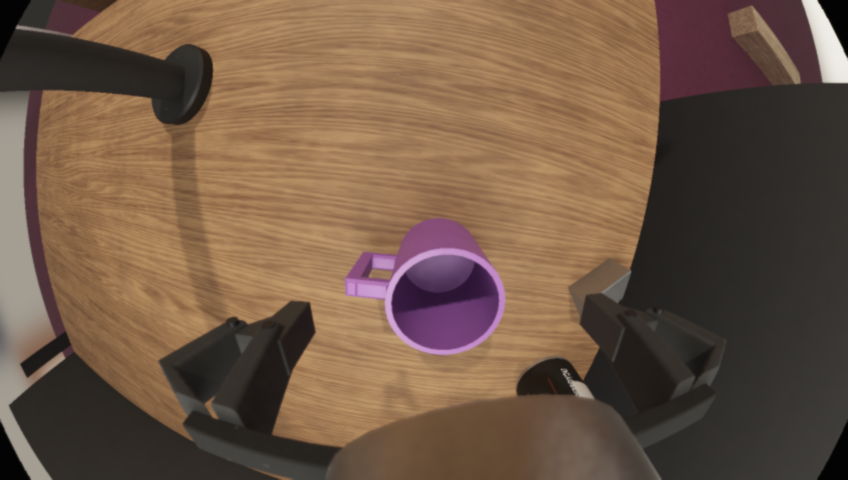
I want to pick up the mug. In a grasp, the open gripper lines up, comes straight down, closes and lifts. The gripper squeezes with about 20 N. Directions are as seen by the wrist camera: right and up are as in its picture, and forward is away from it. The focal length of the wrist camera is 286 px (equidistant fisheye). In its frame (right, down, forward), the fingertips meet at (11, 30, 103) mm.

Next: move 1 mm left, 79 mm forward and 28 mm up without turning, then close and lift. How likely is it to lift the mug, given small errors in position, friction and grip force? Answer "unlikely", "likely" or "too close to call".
unlikely

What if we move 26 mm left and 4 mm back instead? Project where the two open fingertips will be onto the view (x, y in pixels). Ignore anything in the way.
(253, 314) and (528, 317)

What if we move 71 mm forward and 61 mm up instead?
(355, 190) and (525, 189)
